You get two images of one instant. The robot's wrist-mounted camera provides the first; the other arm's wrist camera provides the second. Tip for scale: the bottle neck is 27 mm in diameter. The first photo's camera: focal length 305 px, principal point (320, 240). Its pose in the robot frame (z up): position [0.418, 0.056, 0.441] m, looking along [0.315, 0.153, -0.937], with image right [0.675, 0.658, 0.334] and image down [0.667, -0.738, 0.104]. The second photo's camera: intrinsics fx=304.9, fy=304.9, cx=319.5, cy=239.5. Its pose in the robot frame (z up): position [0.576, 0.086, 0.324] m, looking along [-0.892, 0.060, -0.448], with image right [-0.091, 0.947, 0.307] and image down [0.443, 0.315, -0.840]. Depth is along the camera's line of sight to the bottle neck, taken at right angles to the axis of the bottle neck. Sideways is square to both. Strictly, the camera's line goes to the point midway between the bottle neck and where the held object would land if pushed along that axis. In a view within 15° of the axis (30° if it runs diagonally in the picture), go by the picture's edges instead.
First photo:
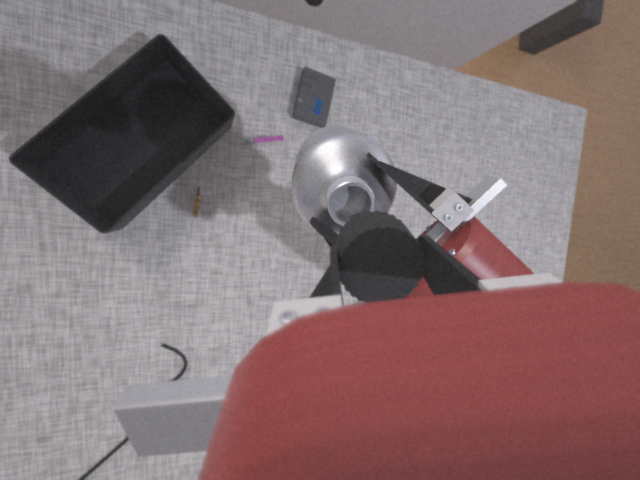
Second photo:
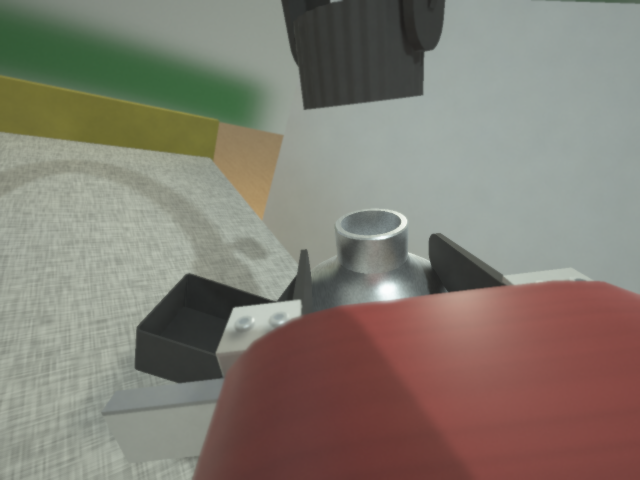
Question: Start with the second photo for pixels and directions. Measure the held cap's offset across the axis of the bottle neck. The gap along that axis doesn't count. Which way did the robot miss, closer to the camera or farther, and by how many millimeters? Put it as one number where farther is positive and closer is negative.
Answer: -7.3 mm
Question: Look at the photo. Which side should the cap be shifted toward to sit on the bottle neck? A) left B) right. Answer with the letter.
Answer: B
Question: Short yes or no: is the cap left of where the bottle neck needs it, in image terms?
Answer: Yes
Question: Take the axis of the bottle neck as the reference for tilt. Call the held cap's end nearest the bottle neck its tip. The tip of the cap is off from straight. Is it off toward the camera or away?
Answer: toward
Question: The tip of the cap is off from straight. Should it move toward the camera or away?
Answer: away
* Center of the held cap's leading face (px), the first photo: (372, 246)
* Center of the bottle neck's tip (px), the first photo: (351, 205)
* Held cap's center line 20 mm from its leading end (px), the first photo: (381, 267)
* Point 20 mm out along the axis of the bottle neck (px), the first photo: (357, 217)
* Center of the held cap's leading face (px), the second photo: (361, 102)
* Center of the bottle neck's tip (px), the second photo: (370, 221)
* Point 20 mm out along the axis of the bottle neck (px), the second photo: (368, 168)
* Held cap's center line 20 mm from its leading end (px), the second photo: (357, 19)
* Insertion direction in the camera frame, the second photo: [0.11, 0.89, 0.45]
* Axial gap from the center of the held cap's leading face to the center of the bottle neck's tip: 40.9 mm
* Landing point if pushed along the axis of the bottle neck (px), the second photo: (368, 230)
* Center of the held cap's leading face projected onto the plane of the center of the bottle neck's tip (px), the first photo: (358, 215)
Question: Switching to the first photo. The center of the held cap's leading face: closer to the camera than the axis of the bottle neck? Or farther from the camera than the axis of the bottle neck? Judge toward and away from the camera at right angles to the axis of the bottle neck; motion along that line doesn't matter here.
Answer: Farther
